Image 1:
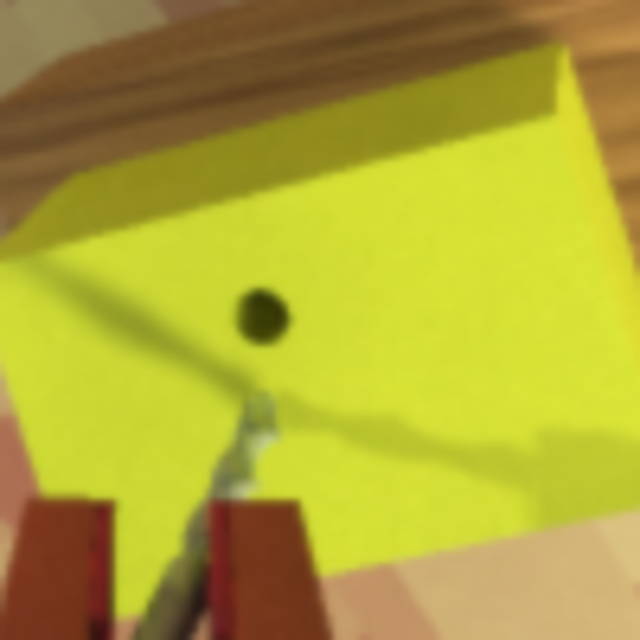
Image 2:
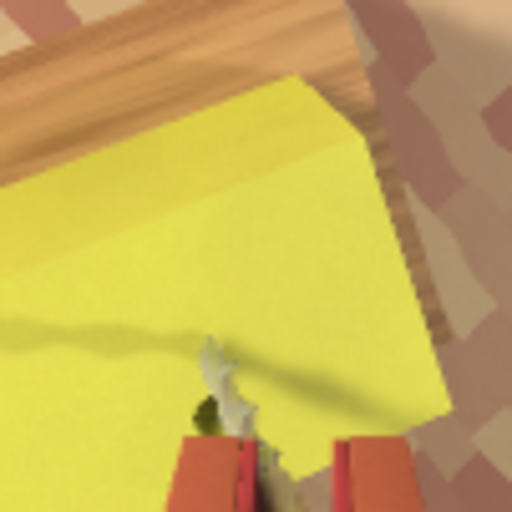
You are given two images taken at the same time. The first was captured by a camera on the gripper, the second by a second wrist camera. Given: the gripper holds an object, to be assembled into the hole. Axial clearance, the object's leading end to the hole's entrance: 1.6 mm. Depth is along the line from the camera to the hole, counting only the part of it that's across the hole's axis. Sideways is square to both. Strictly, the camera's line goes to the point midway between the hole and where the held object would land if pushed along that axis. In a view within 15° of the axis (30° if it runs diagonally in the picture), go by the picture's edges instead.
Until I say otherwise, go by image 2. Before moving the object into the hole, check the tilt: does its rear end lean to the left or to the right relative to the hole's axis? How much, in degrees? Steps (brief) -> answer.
Leading end at (212, 352)
30 mm back along its center line: (261, 462)
If it were straight, that would be at (261, 462)
The difference has a component of 0.0 px to the left
At about 9.58 px/mm, that's 0.0 / 9.58 = 0.0 mm
Its rear end leans asin(0.0 / 30) = 0° that way
So: 0 deg
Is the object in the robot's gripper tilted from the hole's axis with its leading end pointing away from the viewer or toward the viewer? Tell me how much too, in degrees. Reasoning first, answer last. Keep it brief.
If it were straight, the object would be seen about 25° from end-on
It's seen about 25° from end-on
Its rear end leans 25 - 25 = 0°
So: 0 deg
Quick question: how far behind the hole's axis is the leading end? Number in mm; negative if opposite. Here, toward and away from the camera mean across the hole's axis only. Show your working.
Image 2: leading end at (212, 352), hole at (217, 417)
Image 1: leading end at (266, 411), hole at (261, 317)
Let g be the gap along the axis, d the offset away from image 2's camera, and s the offset to the right in image 2
s ≈ 2.6 mm
In image 2 it looks -7.4 mm out along the axis: 0.45 g + 0.89 d - 0.01 s = -7.4
In image 1 it looks 7.9 mm out along the axis: 0.39 g - 0.61 d + 0.69 s = 7.9
Solving: g = 1.5 mm, d = -9.0 mm
So: -9.0
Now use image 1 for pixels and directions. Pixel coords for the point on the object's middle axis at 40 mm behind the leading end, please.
(177, 607)
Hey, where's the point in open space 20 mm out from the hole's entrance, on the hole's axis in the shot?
(221, 392)
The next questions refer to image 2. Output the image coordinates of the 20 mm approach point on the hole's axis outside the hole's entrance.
(248, 493)
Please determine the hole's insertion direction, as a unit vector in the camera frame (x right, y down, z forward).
[-0.25, -0.08, 0.97]
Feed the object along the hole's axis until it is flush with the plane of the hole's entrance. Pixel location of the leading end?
(210, 347)
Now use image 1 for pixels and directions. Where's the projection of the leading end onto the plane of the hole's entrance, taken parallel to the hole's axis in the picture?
(269, 405)
